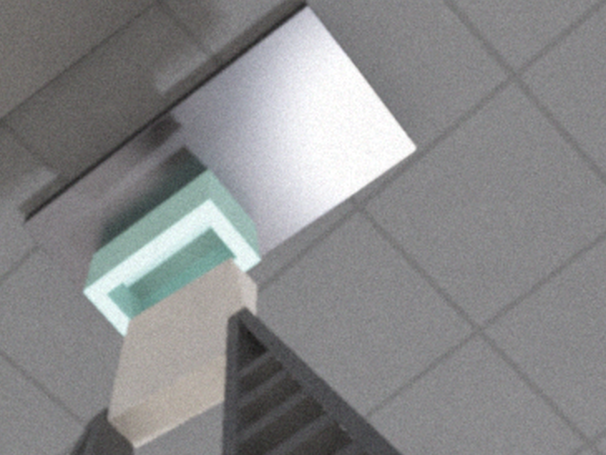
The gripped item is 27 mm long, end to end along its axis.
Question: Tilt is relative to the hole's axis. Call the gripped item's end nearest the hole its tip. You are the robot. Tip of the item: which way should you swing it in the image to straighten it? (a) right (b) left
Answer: b
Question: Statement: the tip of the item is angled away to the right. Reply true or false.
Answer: true
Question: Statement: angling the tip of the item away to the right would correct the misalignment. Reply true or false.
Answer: false
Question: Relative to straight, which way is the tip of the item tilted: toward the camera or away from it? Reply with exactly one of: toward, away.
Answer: toward
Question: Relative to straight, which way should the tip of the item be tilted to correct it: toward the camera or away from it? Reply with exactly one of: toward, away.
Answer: away
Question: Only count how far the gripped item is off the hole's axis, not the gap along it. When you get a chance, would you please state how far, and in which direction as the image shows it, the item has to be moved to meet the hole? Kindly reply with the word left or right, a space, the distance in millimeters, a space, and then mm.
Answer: left 4.4 mm
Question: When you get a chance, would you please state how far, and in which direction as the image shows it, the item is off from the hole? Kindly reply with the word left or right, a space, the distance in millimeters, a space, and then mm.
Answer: right 4.4 mm
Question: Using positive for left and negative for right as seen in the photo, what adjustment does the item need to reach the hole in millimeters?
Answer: +4.4 mm
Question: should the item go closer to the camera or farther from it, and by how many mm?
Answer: farther from the camera, 8.6 mm
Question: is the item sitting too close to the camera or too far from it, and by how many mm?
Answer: too close to the camera, 8.6 mm
